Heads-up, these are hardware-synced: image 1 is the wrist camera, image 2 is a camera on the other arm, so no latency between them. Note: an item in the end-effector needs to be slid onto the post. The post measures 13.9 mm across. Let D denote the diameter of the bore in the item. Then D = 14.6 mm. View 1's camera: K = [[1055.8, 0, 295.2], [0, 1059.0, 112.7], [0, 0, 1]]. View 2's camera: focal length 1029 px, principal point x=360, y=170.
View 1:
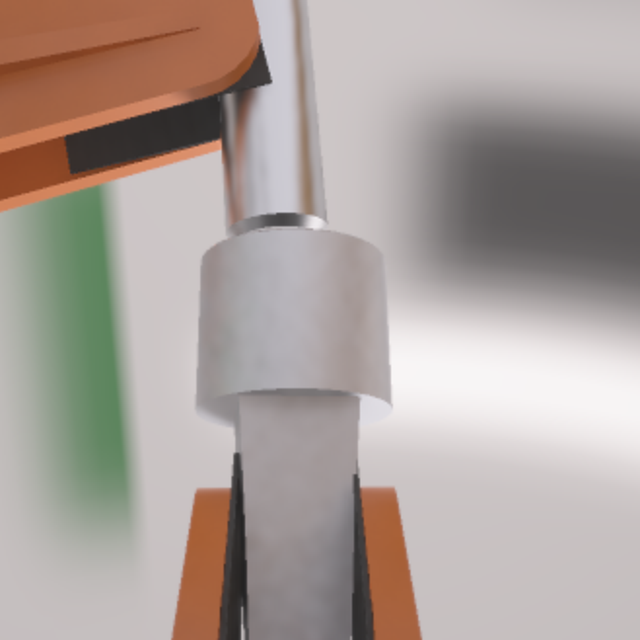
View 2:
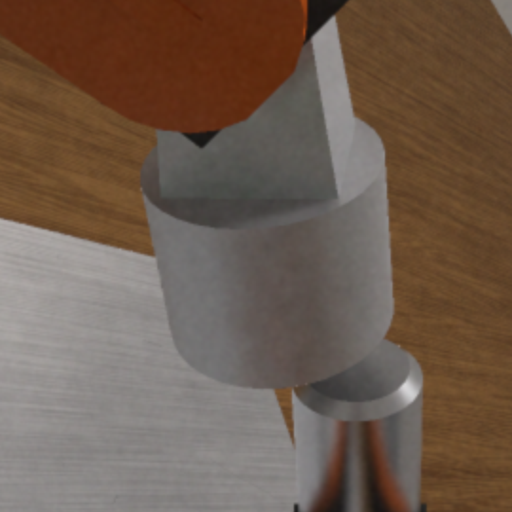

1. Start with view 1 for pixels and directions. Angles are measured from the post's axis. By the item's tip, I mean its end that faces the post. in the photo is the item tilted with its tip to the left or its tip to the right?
right
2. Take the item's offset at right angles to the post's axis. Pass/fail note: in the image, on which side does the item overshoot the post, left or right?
Right
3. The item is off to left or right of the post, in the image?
Right
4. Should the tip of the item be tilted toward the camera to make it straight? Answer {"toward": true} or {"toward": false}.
{"toward": true}
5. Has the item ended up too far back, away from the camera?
No
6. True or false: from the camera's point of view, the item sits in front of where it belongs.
True
